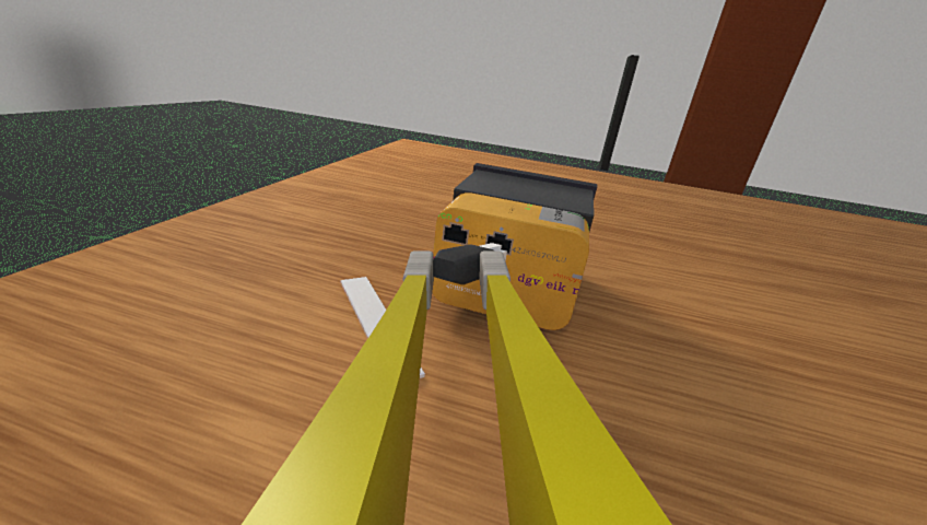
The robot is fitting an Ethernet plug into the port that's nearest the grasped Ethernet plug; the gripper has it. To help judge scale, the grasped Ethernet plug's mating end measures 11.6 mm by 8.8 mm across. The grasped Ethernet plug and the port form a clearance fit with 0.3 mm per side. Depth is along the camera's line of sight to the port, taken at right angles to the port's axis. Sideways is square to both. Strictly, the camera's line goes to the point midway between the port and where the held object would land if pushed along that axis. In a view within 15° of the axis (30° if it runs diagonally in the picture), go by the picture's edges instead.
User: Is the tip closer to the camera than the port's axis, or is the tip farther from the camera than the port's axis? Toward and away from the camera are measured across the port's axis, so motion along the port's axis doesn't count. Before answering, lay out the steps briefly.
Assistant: Tip at (495, 255), port at (498, 244)
Gap along the axis ≈ 16.8 mm
Pushed straight in, it lands at (501, 242)
Its miss has a component of 2.9 px closer to the camera
Scale that way ≈ 1.79 px/mm
Offset = 2.9 / 1.79 = 1.6 mm
So: Closer
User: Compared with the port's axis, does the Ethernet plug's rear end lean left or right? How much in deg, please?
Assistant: 20 degrees left
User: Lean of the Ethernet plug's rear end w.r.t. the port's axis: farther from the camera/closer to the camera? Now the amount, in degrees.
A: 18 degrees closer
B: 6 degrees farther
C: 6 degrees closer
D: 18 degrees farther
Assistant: C
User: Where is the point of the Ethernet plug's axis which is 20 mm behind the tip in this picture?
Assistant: (474, 261)
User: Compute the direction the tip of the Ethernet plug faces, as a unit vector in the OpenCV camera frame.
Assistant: [0.53, -0.13, 0.84]
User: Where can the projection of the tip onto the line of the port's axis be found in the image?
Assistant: (492, 257)
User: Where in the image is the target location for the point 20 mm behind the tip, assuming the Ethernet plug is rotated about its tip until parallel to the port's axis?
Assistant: (486, 273)
